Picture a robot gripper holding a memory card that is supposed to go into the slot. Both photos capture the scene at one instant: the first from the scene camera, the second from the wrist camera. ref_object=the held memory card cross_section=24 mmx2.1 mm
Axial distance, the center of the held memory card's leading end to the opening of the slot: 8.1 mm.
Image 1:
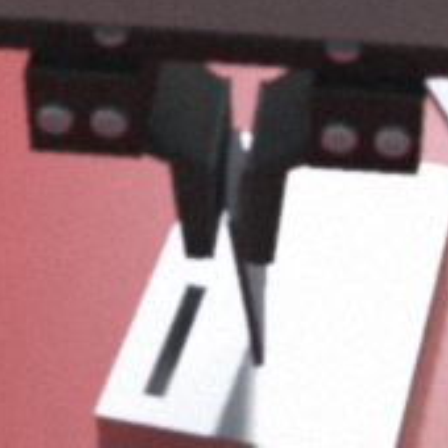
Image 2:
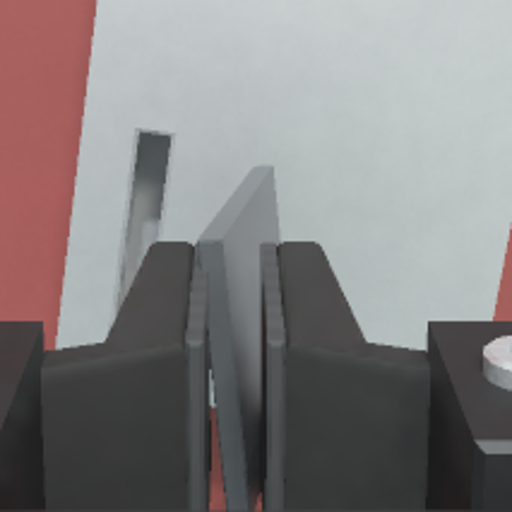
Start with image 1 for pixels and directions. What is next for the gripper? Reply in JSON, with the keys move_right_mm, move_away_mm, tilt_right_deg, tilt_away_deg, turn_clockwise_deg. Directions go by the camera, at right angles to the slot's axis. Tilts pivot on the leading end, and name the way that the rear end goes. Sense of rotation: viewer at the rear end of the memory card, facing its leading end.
{"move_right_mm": -14.7, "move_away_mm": 3.0, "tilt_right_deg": 9, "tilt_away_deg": -4, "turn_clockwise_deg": 14}

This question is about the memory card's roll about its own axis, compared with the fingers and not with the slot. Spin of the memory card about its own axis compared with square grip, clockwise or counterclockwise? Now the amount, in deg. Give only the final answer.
Counterclockwise, 6°
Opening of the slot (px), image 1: x=176, y=338
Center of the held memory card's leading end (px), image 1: x=261, y=316
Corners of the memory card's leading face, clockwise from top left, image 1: x=257, y=268, x=268, y=267, x=266, y=367, x=254, y=369
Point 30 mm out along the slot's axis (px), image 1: x=174, y=213
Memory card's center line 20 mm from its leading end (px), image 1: x=244, y=228
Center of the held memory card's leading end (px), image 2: x=274, y=274
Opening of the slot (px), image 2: x=140, y=243
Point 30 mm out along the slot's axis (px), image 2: x=116, y=343
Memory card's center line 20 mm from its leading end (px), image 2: x=246, y=335
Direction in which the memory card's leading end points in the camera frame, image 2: [0.16, -0.15, 0.98]
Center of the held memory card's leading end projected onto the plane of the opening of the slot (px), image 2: x=272, y=252
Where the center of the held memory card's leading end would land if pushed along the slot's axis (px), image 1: x=261, y=349
